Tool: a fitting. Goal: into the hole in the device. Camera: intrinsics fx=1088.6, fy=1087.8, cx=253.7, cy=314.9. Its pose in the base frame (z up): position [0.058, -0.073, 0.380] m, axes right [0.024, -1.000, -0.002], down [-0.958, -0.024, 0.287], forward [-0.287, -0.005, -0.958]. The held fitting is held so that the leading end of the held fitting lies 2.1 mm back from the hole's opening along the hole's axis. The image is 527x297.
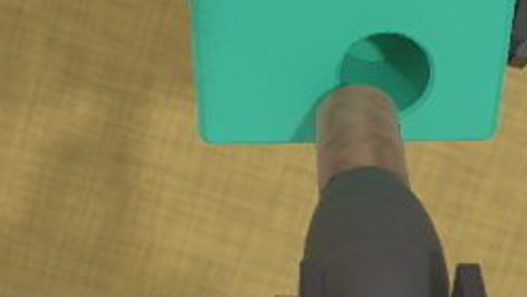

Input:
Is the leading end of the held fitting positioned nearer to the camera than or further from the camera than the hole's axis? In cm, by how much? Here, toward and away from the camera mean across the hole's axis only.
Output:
Further, 0.44 cm
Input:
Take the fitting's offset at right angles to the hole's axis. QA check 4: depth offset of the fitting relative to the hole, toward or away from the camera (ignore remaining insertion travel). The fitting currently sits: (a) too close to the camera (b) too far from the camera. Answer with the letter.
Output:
b
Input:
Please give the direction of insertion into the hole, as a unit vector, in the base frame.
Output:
[0.41, 0.00, -0.91]
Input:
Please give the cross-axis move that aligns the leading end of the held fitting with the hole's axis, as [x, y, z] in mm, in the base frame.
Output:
[4.8, -3.5, 2.1]
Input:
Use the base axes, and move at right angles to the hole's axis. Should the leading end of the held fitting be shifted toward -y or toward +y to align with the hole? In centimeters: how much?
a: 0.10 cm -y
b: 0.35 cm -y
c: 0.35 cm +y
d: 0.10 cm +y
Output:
b
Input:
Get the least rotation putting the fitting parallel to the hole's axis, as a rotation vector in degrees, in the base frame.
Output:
[0, 0, 0]
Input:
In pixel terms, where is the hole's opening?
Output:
(384, 77)
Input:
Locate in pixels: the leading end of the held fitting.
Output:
(356, 120)
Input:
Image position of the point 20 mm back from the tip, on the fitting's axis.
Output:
(366, 206)
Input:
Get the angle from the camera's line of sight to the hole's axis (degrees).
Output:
29 deg
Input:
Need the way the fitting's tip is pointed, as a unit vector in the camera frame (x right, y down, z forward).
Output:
[0.01, -0.65, 0.76]
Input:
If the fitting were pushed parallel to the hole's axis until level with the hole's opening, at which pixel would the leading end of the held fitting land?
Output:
(355, 112)
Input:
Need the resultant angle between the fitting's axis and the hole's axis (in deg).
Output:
0 deg
